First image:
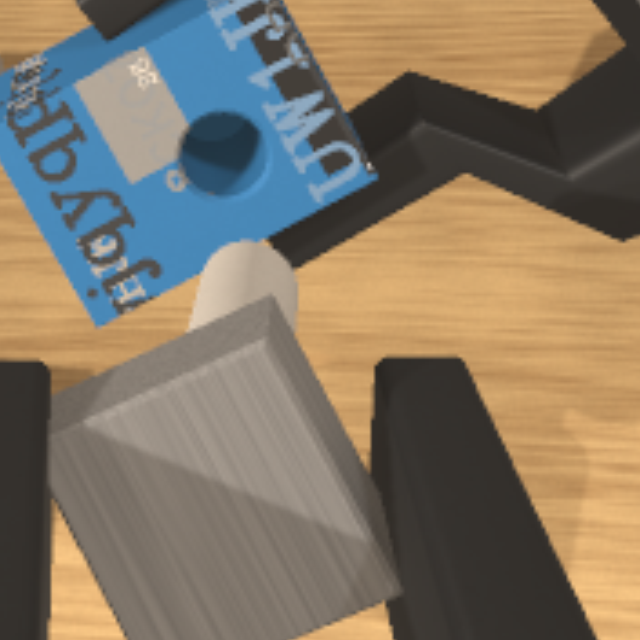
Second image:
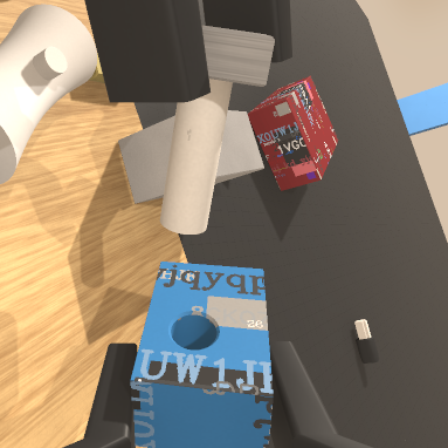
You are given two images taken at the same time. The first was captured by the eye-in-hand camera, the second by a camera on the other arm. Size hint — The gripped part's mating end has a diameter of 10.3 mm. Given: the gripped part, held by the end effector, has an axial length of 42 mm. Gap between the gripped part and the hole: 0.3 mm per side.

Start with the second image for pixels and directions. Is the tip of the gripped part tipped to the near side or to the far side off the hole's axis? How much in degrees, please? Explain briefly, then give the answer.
If it were straight, the gripped part would be seen about 58° from end-on
It's seen about 65° from end-on
Its back end leans 65 - 58 = 7° to the far side, so its tip points to the near side
=> 7 degrees to the near side
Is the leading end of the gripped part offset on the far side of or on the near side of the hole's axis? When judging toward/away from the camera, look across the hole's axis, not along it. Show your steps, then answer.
The second image: tip at [183, 223], hole at [193, 329]
The first image: tip at [249, 289], hole at [224, 156]
Let g be the gap along the axis, d the offset away from the second image's camera, and s the offset to the right in the second image
s ≈ -2.3 mm
In the second image it looks 21.2 mm out along the axis: 0.71 g + 0.7 d + 0.01 s = 21.2
In the first image it looks -0.7 mm across the axis (right is positive): -0.93 d - 0.37 s = -0.7
Solving: g = 28.2 mm, d = 1.7 mm
=> Far side
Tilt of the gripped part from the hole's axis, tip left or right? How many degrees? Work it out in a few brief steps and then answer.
Tip at [183, 223]
30 mm back along its center line: [205, 86]
If it were straight, that would be at [182, 88]
The difference has a component of 23.7 px right
At about 5.12 px/mm, that's 23.7 / 5.12 = 4.6 mm
Its back end leans asin(4.6 / 30) = 9° that way, so its tip points left
=> 9 degrees left
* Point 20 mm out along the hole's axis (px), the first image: [241, 228]
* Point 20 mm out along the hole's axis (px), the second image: [193, 259]
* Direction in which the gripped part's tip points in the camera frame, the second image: [-0.14, 0.95, 0.27]
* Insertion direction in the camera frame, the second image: [0.02, 0.93, 0.37]
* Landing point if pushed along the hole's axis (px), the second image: [184, 324]
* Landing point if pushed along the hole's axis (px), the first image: [223, 178]
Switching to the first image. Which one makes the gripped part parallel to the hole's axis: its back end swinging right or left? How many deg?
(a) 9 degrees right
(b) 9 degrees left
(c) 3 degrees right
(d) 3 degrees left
a
